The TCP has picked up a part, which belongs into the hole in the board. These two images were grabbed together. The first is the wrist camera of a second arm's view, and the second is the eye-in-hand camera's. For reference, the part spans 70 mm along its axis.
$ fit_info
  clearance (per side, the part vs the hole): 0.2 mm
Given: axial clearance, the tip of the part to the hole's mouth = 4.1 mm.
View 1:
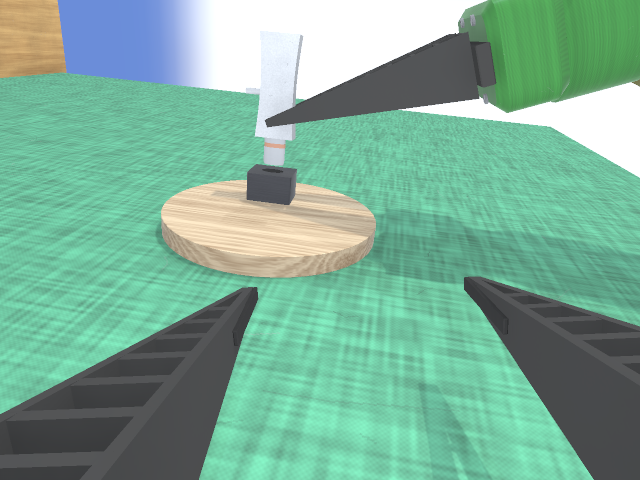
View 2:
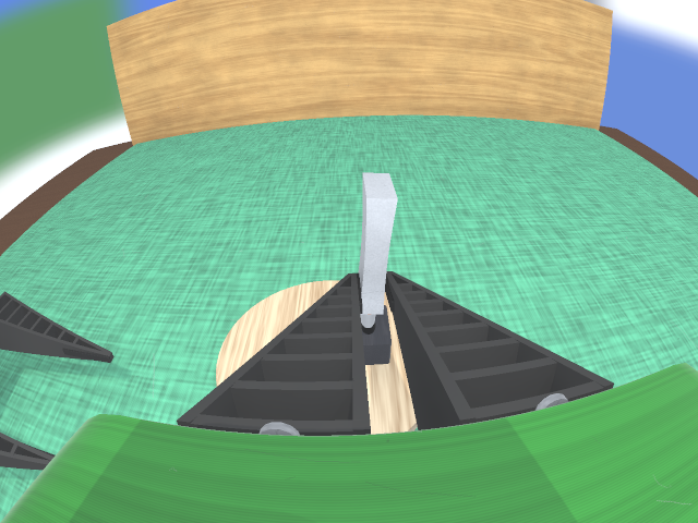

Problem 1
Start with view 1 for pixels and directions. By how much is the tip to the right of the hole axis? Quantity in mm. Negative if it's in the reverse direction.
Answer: 0.3
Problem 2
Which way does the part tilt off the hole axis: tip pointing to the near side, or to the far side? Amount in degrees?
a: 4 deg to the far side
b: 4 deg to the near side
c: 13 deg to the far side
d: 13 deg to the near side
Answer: b
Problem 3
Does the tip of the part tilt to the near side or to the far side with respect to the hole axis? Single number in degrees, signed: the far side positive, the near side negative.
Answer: -4
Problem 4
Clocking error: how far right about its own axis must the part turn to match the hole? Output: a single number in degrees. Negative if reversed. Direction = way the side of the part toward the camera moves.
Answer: 0
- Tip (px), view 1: (273, 164)
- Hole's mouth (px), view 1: (272, 170)
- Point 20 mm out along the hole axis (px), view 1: (274, 136)
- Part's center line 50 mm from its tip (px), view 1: (279, 72)
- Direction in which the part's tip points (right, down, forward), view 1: [-0.09, 0.93, 0.35]
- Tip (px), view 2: (367, 319)
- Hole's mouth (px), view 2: (368, 324)
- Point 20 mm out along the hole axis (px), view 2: (367, 295)
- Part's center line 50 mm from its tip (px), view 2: (375, 231)
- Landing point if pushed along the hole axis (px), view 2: (367, 325)
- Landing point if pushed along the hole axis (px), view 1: (273, 170)
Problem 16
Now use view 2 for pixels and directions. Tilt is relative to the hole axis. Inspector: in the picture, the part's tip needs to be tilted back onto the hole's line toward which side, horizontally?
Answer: Right
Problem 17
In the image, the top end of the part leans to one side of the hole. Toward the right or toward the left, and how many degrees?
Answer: Toward the right, 4°
